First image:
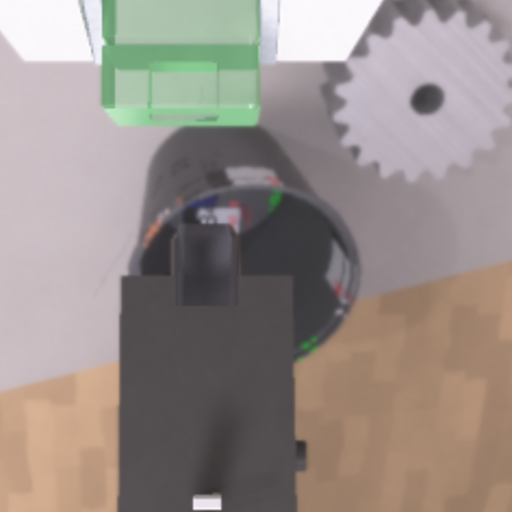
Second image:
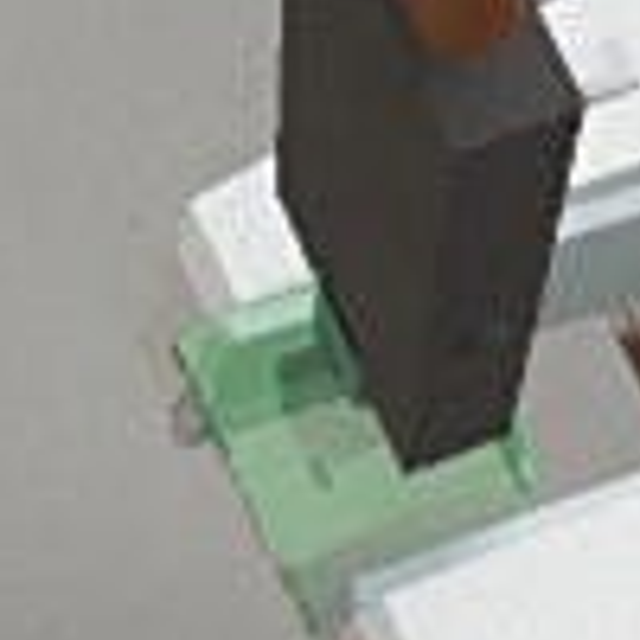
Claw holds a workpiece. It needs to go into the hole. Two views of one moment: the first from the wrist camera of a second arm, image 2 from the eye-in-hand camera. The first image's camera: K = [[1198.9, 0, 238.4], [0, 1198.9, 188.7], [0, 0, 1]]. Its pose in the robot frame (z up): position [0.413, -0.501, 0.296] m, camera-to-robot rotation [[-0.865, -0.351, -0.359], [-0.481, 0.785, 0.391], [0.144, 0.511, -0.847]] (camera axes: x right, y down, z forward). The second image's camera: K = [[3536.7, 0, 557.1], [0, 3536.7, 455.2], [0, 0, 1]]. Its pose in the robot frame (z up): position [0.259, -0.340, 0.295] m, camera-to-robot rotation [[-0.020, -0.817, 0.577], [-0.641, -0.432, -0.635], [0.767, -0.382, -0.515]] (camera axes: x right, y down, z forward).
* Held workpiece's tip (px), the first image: [206, 227]
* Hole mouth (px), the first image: [183, 117]
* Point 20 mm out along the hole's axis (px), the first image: [183, 312]
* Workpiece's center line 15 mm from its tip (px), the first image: [206, 378]
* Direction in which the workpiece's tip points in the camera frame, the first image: [-0.01, -0.98, 0.21]
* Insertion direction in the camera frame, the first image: [0.00, -1.00, 0.07]
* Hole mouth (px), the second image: [346, 394]
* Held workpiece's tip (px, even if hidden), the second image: [386, 349]
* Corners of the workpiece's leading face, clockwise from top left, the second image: [322, 324], [412, 290], [451, 374], [360, 410]
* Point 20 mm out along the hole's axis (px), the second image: [306, 278]
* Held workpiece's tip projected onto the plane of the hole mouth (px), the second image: [405, 412]
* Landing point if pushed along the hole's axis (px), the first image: [206, 114]
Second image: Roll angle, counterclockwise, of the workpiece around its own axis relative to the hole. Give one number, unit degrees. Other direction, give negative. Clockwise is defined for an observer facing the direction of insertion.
-2
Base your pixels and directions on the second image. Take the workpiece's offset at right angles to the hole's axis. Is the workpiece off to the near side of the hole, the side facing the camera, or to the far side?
near
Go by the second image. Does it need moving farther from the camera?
Yes.
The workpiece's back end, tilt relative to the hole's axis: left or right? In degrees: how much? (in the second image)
8 degrees right
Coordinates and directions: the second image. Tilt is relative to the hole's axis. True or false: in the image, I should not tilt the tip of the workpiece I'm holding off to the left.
True
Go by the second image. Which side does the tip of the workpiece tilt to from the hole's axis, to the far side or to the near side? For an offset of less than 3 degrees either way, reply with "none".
none
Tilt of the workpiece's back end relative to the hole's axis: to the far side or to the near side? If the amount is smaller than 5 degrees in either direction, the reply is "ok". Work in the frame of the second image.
ok
